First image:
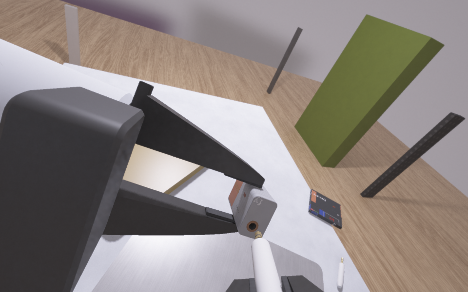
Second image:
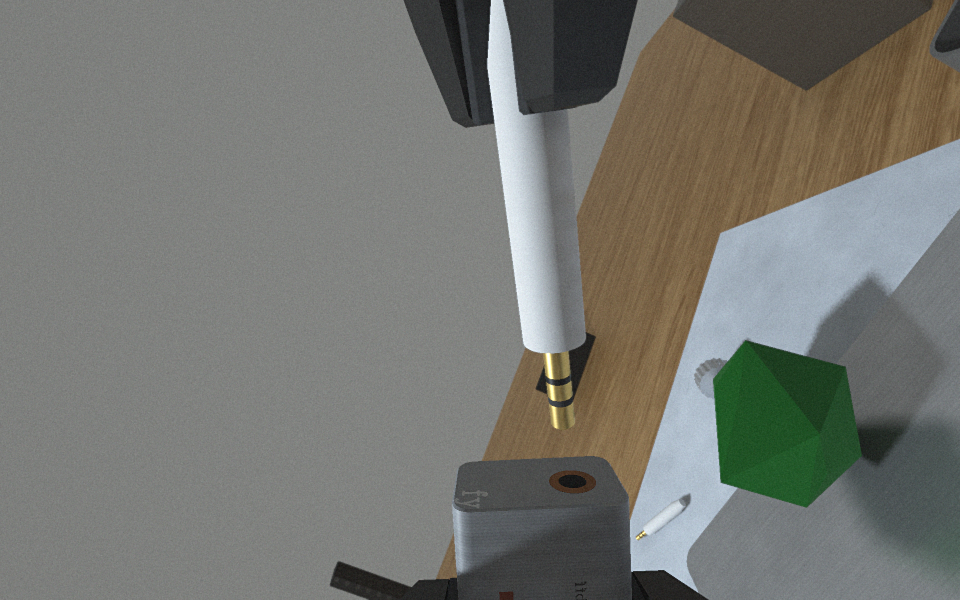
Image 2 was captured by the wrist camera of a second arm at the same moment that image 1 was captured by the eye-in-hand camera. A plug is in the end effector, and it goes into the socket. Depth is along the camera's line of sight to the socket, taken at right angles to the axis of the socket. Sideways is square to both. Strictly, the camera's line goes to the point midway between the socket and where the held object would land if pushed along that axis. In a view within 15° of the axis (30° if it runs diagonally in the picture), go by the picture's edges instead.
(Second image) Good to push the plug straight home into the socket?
No. Tilt the plug's tail end 3 degrees to the right and 15 degrees away from the viewer, pivoting on its tip. Shift the plug 1.0 mm to the right. Then push it straight in.
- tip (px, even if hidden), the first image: (258, 234)
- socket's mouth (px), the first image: (252, 226)
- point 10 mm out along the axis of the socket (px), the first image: (257, 237)
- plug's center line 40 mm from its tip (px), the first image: (267, 284)
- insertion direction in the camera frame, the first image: [-0.16, -0.20, 0.97]
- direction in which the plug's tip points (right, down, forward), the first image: [0.03, -0.02, 1.00]
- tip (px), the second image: (563, 425)
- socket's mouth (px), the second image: (572, 481)
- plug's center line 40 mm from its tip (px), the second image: (533, 140)
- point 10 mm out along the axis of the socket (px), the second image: (569, 415)
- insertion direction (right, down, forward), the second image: [0.06, 0.99, 0.09]
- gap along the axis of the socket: 8.5 mm
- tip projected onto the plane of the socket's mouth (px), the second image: (565, 480)
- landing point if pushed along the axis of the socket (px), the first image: (253, 225)
